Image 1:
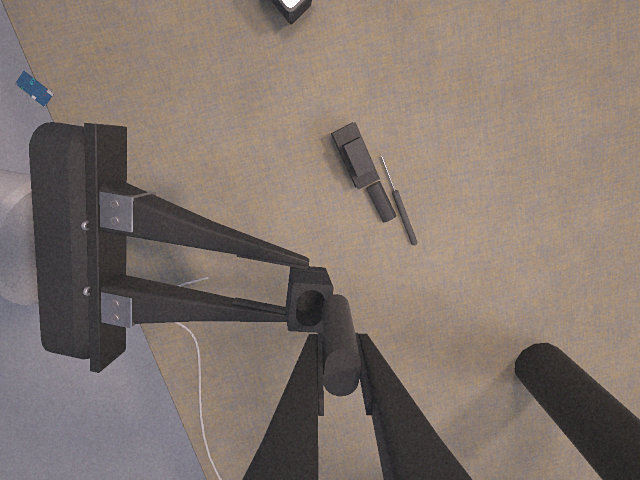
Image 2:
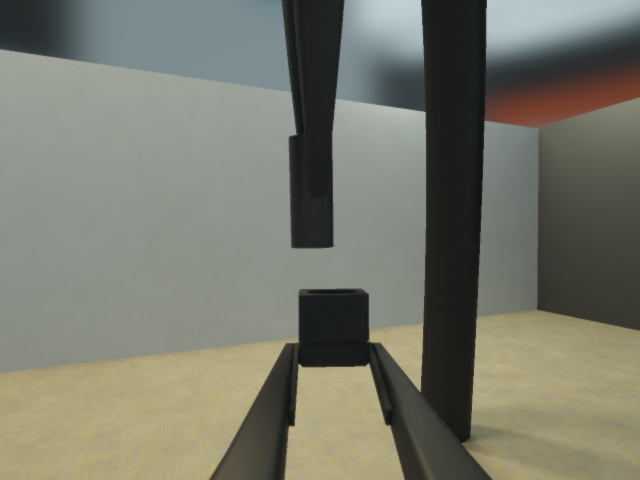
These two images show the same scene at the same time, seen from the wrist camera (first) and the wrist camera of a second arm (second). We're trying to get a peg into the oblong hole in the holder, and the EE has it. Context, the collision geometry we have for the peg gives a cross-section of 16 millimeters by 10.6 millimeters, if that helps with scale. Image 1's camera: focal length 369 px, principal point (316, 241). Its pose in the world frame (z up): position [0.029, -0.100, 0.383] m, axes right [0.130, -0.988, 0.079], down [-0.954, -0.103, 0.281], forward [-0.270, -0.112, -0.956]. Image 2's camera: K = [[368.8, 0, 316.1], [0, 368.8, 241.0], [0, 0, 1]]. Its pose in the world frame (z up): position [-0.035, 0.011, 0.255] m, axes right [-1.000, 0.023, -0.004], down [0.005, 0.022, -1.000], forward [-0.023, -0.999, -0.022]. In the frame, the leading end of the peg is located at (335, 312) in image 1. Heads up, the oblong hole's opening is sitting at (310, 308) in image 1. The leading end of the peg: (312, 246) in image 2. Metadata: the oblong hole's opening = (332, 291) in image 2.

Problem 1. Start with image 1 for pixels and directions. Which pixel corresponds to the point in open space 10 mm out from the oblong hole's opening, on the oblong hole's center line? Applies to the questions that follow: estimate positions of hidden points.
(312, 319)
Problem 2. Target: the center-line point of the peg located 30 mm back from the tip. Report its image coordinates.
(339, 354)
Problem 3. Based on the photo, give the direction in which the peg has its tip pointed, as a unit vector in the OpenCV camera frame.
[0.00, -0.26, 0.97]
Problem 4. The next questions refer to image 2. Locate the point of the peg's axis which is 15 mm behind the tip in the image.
(311, 206)
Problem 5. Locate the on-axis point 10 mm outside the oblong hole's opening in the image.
(331, 263)
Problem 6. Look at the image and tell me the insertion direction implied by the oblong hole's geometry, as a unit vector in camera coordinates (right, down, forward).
[0.01, 1.00, -0.02]
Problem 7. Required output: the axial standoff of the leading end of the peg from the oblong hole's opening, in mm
15.9 mm
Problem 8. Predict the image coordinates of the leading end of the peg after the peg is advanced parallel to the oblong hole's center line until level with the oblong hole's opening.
(312, 289)
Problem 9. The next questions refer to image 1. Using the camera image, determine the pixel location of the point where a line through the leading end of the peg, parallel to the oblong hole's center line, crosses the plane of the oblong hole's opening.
(329, 295)
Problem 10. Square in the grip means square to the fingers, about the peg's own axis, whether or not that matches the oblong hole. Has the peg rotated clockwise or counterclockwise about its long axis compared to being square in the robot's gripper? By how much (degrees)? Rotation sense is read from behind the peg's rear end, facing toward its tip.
clockwise, 6 degrees
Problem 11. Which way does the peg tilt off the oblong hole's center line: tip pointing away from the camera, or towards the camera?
away
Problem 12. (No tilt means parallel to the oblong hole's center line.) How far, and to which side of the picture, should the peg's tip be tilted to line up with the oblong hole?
6° to the left
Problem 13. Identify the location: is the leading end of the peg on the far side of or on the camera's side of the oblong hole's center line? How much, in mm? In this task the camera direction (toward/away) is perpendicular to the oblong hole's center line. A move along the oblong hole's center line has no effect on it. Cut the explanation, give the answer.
camera's side, 3.3 mm
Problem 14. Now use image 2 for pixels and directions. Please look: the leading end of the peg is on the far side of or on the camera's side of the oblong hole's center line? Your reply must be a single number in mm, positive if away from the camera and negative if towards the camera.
+7.3
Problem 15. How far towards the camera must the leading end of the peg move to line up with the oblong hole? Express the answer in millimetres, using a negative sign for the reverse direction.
+7.3
